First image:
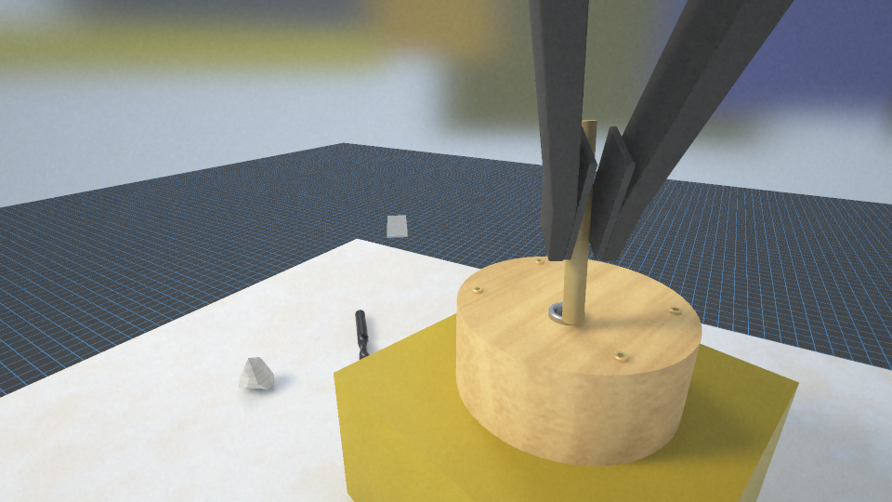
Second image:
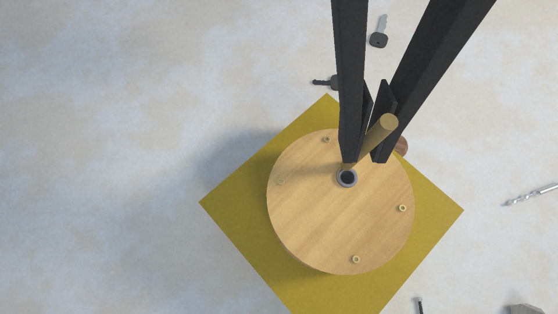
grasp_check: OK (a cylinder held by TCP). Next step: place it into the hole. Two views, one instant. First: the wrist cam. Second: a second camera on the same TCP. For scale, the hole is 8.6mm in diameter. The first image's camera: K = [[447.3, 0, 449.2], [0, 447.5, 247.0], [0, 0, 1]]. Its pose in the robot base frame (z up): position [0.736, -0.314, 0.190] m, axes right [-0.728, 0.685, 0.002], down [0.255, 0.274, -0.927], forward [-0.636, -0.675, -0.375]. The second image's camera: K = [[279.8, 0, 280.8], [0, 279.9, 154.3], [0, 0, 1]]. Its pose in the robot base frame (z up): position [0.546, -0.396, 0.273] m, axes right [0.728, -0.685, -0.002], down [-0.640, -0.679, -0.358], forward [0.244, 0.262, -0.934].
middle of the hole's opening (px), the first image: (566,310)
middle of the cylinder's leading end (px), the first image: (572,320)
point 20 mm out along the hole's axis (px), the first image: (572,259)
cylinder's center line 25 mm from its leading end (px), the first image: (576,251)
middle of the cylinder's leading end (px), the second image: (346,165)
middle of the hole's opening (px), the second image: (347,176)
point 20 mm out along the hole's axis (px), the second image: (355,166)
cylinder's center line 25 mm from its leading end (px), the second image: (358,153)
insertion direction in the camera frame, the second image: [0.00, 0.36, 0.93]
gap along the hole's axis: 0.4 mm
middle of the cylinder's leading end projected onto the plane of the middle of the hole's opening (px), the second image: (346,165)
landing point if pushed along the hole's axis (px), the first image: (572,321)

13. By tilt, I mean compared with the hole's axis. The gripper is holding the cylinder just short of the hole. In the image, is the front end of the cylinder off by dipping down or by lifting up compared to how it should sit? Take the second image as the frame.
up

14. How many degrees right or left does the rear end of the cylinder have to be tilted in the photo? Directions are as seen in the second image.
2° left.

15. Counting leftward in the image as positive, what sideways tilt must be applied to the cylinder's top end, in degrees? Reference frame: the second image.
2°

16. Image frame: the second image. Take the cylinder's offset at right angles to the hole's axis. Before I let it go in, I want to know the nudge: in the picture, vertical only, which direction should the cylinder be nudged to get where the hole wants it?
Down
